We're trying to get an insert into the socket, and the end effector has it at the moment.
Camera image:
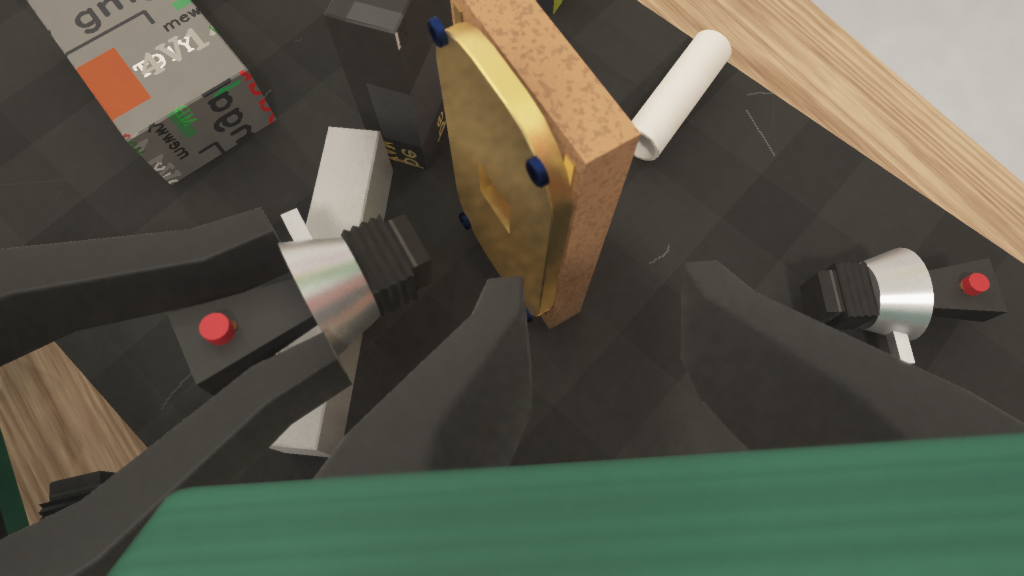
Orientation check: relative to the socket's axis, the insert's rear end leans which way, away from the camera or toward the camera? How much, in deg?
toward, 4.1°
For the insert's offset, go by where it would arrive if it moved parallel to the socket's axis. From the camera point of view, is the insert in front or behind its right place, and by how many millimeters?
In front, 5.4 mm
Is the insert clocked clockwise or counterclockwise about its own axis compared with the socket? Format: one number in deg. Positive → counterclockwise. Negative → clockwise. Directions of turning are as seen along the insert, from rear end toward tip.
0.0
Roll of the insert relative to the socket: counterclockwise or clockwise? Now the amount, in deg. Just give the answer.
0.0°
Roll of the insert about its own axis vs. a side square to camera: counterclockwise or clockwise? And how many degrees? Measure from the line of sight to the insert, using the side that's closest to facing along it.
counterclockwise, 24.9°
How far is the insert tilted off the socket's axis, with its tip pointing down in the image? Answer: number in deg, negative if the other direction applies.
+3.4
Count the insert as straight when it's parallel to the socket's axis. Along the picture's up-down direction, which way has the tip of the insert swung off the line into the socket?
Downward
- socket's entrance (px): [494, 198]
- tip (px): [419, 248]
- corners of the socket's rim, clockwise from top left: [477, 160], [509, 207], [509, 233], [480, 190]
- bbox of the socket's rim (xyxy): [477, 160, 509, 233]
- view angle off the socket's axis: 76.9°
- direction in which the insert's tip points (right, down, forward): [0.86, -0.44, 0.26]
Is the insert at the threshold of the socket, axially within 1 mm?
no
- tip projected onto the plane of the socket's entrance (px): [502, 203]
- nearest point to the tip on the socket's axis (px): [413, 241]
